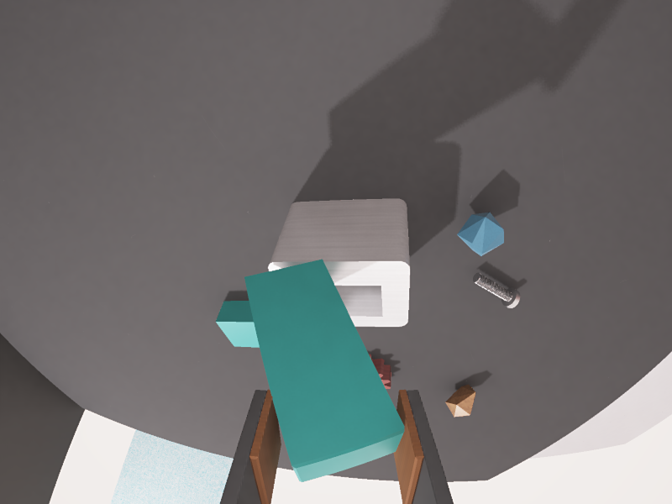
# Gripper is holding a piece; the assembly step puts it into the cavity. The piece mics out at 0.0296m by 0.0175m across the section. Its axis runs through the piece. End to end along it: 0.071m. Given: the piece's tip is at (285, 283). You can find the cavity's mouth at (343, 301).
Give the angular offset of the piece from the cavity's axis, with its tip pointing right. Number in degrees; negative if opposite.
-24.7

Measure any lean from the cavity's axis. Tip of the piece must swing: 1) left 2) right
2

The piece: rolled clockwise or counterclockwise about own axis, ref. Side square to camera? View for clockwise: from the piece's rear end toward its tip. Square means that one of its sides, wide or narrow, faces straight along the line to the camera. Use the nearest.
Clockwise

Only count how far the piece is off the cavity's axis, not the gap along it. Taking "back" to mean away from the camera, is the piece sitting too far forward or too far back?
too far forward

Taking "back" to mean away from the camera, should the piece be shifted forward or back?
back

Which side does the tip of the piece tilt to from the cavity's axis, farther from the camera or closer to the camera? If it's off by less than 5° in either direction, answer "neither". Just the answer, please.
Farther

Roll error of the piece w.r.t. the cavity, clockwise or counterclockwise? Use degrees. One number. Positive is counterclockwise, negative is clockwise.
-7.0

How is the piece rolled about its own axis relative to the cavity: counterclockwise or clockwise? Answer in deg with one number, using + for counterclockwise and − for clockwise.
-7.0

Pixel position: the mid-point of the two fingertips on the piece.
(336, 419)

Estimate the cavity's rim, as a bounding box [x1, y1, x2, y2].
[300, 285, 382, 316]

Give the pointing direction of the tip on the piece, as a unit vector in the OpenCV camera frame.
[-0.32, -0.60, 0.73]

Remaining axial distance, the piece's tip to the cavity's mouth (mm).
6.8 mm

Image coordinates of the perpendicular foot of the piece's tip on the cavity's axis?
(341, 314)

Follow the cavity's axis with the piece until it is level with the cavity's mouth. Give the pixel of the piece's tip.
(289, 270)

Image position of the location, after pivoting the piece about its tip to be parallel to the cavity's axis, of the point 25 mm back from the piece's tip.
(270, 338)
